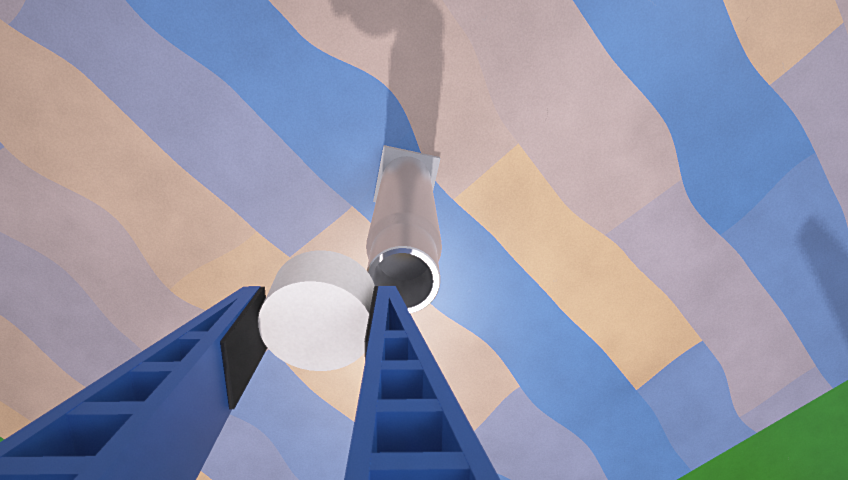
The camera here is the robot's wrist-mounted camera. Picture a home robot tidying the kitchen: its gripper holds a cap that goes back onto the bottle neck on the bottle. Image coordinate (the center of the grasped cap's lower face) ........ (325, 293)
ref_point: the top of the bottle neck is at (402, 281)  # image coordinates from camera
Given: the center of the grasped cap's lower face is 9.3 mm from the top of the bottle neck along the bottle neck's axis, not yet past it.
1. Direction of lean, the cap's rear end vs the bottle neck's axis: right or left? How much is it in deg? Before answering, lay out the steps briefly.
Leading end at (325, 293)
10 mm back along its center line: (317, 321)
If it were straight, that would be at (317, 316)
The difference has a component of 1.4 px right
At about 4.88 px/mm, that's 1.4 / 4.88 = 0.3 mm
Its rear end leans asin(0.3 / 10) = 2° that way, so its leading end points left
=> right, 2°

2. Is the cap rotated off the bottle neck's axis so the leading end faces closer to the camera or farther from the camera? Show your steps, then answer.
If it were straight, the cap would be seen about 29° from end-on
It's seen about 36° from end-on
Its rear end leans 36 - 29 = 7° farther from the camera, so its leading end points closer to the camera
=> closer
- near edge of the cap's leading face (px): (331, 250)
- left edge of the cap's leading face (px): (273, 285)
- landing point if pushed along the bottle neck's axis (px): (331, 276)
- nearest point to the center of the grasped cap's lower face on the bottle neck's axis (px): (402, 299)
